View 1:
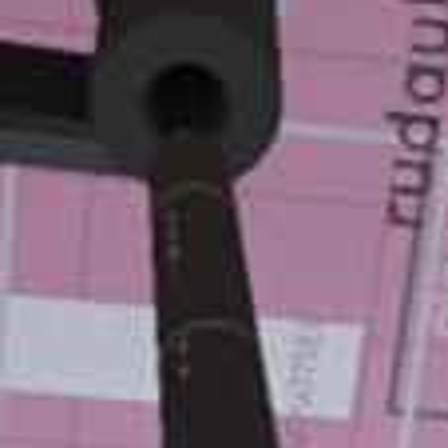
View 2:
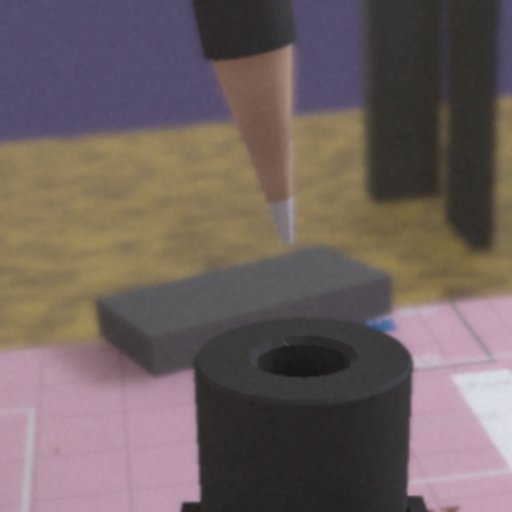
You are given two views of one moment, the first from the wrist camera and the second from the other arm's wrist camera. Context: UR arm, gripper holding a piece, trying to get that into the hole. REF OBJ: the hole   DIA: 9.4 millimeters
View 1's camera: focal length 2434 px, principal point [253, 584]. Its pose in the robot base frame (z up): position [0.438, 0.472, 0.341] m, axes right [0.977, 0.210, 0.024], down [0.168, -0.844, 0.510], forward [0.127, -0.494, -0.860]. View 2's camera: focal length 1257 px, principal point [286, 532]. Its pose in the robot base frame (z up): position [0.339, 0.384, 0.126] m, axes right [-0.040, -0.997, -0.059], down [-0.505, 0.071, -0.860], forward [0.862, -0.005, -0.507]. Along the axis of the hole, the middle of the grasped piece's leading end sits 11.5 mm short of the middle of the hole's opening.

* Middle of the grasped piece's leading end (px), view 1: [184, 133]
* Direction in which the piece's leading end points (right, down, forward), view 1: [-0.05, -0.40, 0.92]
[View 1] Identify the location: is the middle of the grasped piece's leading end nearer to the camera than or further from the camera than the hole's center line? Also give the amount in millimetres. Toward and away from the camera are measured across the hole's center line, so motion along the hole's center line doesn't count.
1.5 mm nearer
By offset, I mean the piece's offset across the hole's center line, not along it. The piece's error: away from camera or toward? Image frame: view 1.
Toward the camera.
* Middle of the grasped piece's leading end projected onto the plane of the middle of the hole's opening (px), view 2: [289, 357]
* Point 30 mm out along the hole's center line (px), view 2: [302, 36]
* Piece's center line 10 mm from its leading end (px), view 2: [267, 138]
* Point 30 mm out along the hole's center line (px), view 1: [183, 219]
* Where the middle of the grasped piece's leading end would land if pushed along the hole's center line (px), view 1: [185, 92]
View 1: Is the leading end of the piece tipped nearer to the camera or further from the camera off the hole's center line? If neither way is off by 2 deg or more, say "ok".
Further
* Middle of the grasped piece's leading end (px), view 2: [288, 244]
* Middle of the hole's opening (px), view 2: [303, 355]
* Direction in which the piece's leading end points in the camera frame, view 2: [0.18, 0.85, 0.50]
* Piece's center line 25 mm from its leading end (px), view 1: [190, 192]
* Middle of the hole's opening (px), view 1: [186, 104]
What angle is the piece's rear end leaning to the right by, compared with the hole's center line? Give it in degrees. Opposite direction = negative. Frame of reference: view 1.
+2
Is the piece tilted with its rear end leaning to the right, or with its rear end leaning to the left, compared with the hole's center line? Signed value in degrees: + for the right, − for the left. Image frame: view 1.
+2
